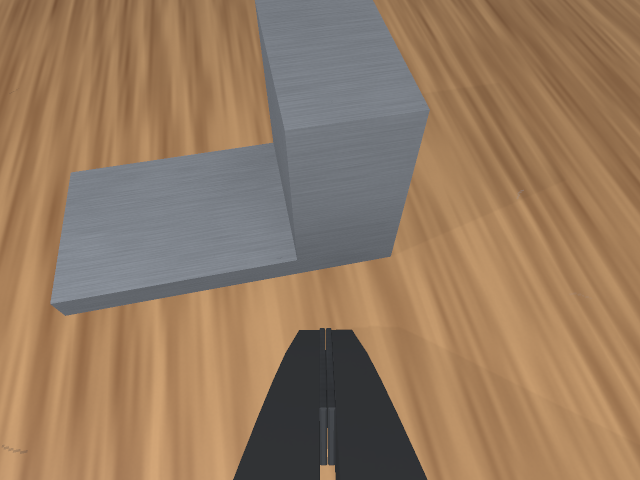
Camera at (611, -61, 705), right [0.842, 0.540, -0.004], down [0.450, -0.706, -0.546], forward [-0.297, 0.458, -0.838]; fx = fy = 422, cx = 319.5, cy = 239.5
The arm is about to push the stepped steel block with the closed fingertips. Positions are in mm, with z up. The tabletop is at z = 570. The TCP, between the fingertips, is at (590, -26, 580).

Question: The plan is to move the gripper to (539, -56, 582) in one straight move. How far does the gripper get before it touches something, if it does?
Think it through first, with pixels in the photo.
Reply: Path of the gripper's tip: (325, 351) to (126, 343)
Height above the table: 10 mm to 12 mm
Nothing is in the way.
Answer: All the way

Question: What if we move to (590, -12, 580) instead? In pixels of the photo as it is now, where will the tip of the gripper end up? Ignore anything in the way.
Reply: (348, 316)

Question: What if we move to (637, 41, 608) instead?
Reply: (591, 213)
